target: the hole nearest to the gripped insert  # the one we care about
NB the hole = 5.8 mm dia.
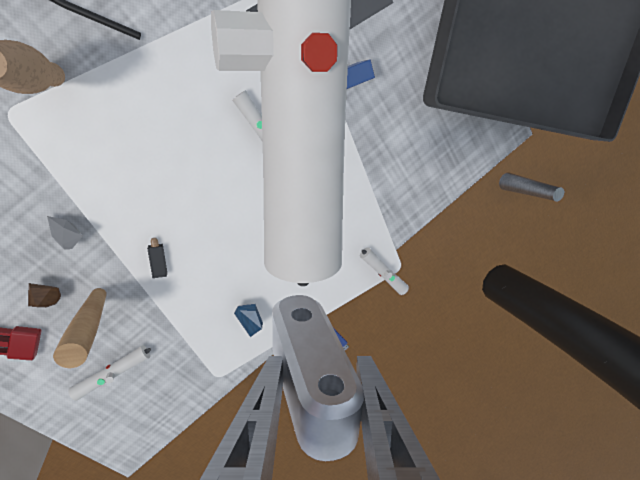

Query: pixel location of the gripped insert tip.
[303, 283]

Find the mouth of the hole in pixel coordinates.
[331, 384]

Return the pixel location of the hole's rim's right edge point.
[344, 385]

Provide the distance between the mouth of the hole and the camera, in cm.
8.9 cm

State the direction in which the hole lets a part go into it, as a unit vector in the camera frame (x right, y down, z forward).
[-0.05, 0.88, 0.47]

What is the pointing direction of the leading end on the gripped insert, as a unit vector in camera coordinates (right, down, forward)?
[-0.02, 0.88, 0.47]

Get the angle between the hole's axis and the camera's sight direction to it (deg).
41°

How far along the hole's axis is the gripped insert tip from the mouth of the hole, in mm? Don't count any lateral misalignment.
26.6 mm

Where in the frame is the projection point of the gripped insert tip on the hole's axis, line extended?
[340, 286]

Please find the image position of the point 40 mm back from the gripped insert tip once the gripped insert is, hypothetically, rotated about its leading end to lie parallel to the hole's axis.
[311, 45]

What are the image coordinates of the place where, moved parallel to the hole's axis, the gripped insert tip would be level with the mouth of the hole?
[299, 382]

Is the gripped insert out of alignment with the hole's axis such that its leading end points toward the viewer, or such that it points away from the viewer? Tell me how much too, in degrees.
0°

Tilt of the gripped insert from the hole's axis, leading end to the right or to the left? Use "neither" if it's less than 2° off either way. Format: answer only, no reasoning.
neither

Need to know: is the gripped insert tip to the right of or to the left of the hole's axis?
left

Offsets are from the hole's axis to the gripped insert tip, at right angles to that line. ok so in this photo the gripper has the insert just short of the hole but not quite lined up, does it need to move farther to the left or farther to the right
farther to the right
